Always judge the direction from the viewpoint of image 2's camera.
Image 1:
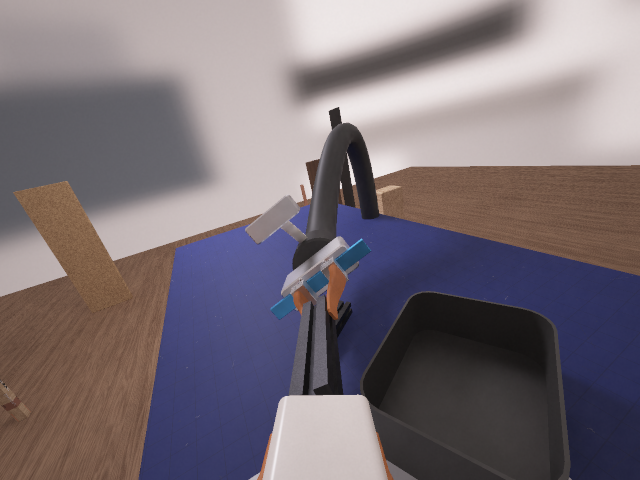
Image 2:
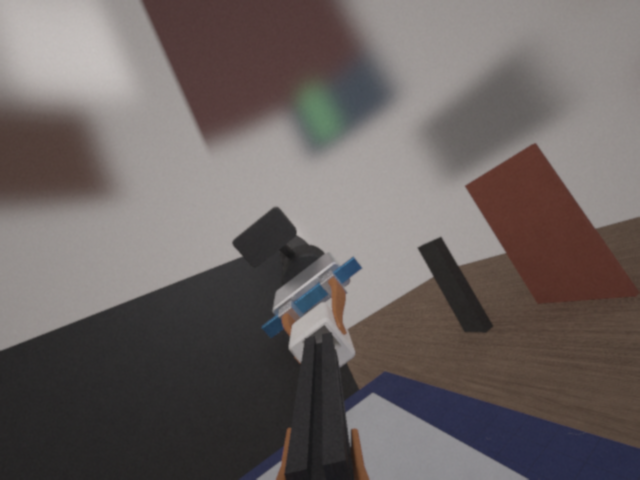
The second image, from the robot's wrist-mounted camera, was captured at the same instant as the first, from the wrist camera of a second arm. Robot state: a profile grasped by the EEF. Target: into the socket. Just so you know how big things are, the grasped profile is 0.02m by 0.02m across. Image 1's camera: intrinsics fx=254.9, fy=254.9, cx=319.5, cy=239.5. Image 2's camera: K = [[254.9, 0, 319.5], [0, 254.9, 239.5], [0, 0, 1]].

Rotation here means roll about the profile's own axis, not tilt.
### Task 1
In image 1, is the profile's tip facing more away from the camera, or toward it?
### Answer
toward
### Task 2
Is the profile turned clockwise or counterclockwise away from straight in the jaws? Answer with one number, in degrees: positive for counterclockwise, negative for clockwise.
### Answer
13
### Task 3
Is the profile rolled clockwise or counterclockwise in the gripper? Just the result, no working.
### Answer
counterclockwise
